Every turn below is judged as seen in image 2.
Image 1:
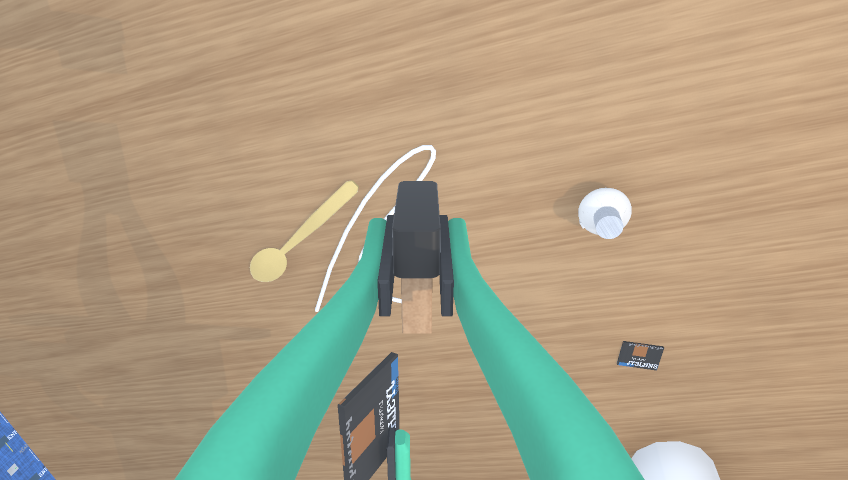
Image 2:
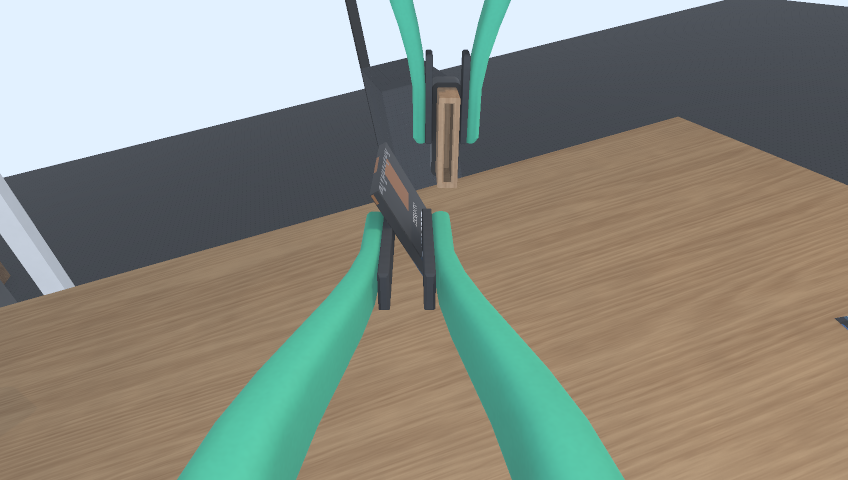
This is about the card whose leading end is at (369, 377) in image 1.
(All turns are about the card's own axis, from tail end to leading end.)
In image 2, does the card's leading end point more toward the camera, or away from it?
Away
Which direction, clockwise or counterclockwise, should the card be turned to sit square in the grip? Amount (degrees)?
29.3 deg clockwise
